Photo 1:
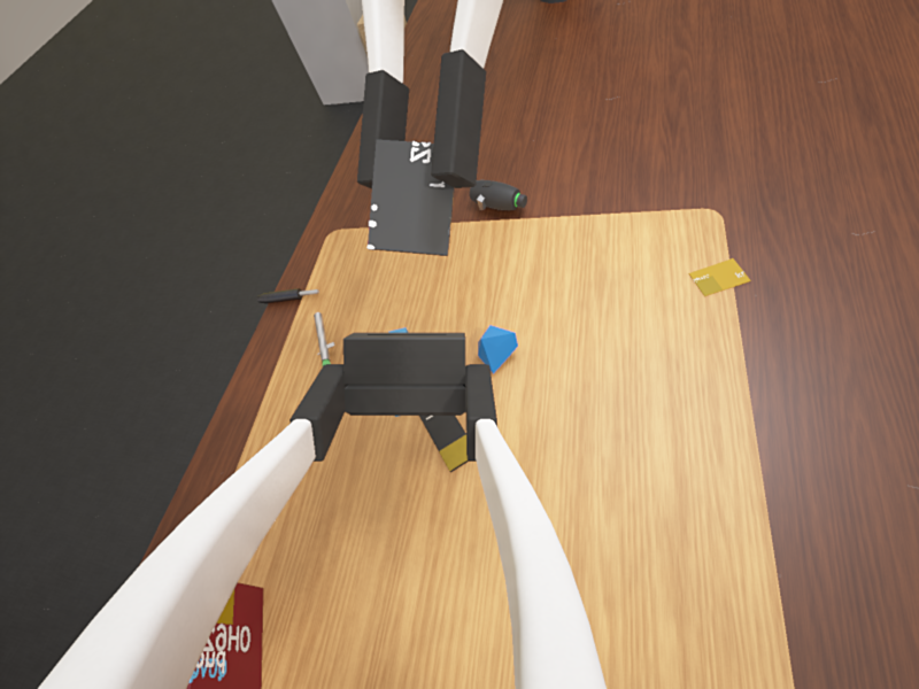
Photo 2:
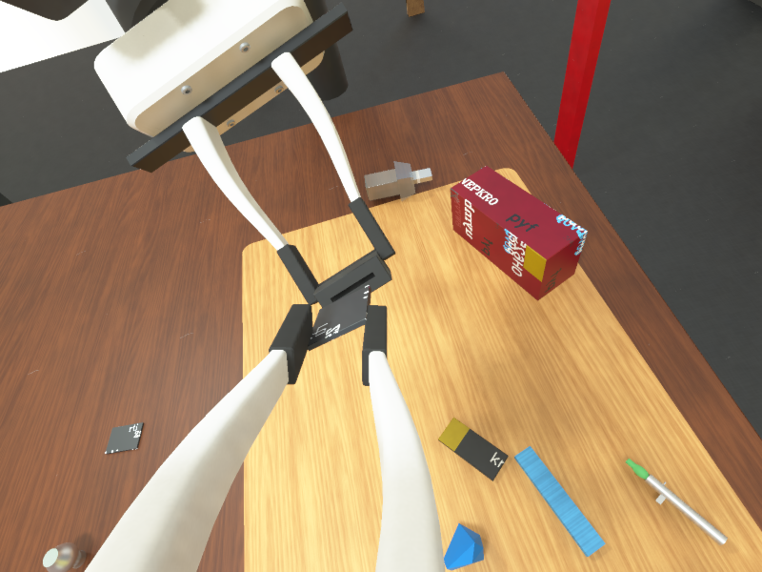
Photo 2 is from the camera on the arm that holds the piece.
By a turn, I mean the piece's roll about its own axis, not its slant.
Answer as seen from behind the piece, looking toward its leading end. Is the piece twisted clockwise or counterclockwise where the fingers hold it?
Counterclockwise

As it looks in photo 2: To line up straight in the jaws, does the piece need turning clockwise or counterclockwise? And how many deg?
Clockwise, 29°

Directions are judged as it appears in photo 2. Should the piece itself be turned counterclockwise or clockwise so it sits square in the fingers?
Clockwise

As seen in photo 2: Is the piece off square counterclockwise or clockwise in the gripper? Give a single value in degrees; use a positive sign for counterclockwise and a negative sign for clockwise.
+29
